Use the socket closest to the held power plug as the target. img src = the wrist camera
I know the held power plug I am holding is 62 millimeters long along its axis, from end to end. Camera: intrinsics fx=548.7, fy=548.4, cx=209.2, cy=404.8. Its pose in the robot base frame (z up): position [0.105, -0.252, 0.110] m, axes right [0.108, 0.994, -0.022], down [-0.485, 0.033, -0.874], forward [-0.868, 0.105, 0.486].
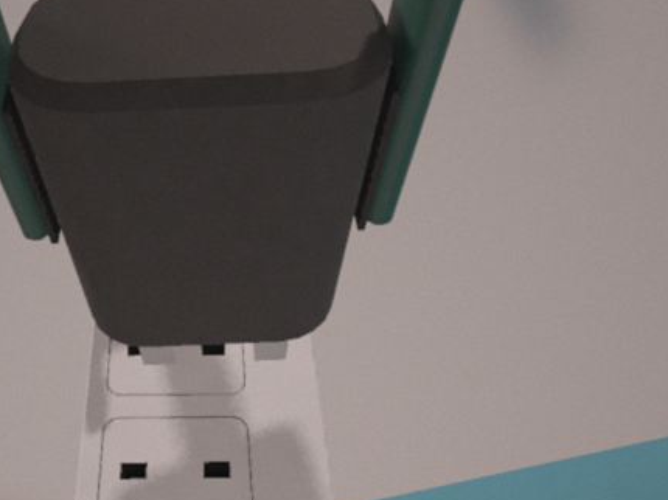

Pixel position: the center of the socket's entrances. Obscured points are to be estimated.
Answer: [175, 470]
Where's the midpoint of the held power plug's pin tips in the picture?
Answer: [214, 355]
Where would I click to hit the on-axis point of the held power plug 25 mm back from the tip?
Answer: [209, 268]
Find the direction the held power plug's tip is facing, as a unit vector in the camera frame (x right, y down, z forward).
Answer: [0.04, 0.49, 0.87]
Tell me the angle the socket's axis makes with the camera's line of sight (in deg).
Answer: 22
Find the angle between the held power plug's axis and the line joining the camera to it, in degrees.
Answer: 34
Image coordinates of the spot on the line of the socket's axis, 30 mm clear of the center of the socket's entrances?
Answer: [170, 417]
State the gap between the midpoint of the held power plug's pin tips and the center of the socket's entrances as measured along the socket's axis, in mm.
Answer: 43.2
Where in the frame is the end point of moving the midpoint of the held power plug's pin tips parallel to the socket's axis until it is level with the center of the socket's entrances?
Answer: [209, 445]
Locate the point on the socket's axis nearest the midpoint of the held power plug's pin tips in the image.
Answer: [167, 385]
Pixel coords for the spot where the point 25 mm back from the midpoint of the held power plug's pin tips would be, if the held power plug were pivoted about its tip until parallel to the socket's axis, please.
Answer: [218, 268]
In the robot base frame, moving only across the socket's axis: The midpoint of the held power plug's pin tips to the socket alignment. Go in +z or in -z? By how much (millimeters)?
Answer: 7.0 mm -z
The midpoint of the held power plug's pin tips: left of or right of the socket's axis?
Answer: right
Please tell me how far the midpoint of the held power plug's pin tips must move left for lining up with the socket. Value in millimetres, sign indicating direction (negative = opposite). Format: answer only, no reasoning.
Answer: +9.3
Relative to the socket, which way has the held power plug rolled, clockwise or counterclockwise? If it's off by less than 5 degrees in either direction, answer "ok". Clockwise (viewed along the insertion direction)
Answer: ok
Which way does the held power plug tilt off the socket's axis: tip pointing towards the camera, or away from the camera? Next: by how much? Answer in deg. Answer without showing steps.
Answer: 0 degrees
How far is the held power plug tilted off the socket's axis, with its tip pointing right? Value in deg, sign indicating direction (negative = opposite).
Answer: +3
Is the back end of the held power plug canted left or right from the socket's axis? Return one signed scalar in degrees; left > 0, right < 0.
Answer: +3
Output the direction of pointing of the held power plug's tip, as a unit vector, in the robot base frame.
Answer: [-0.99, 0.15, 0.00]
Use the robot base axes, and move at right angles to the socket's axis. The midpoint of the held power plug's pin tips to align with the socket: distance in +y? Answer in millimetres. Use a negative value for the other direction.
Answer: -9.2
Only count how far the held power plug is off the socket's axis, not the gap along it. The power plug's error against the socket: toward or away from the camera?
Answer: Away
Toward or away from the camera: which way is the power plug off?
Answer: Away from the camera
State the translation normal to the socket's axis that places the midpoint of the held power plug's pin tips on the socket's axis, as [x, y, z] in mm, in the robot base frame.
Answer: [-0.8, -9.2, -7.0]
